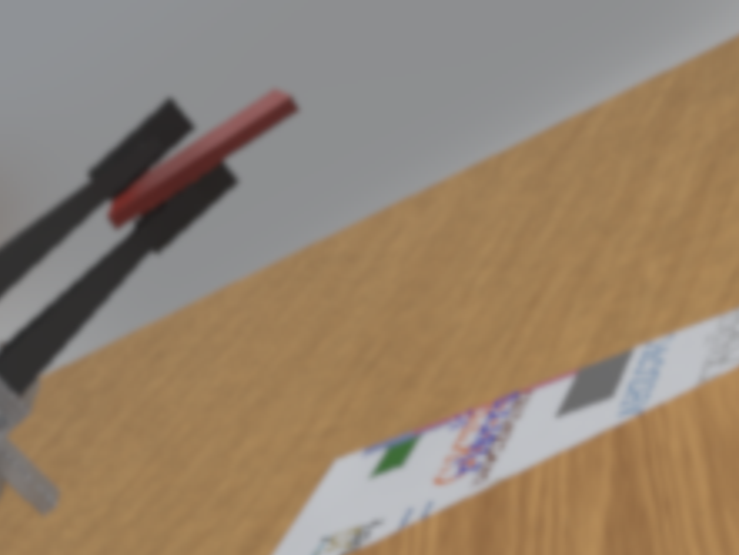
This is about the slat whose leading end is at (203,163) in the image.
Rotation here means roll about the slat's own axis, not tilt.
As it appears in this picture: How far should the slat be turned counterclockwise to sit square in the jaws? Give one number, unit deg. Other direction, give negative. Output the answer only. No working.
8

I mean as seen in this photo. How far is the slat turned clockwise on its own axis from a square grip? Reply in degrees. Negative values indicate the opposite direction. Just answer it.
8
